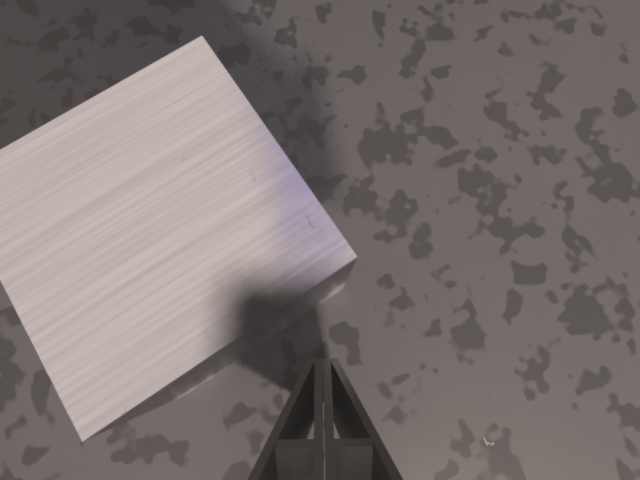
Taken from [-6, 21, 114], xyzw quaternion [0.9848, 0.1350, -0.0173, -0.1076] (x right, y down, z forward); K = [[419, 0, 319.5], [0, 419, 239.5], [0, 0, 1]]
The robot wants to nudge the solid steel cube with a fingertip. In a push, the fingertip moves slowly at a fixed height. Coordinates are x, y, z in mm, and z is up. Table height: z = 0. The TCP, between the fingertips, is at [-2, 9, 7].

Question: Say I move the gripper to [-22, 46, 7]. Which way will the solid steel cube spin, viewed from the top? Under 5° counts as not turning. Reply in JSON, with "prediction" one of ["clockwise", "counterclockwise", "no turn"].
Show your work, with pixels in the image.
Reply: The push goes from [323, 386] to [286, 224].
In the image, it goes mostly up.
The center of mass is at [193, 246]. Projected to the push's height, it's at [213, 260].
The push's line passes right of the center of mass.
Pushing up, right of the center of mass, turns it counterclockwise.
Answer: {"prediction": "counterclockwise"}
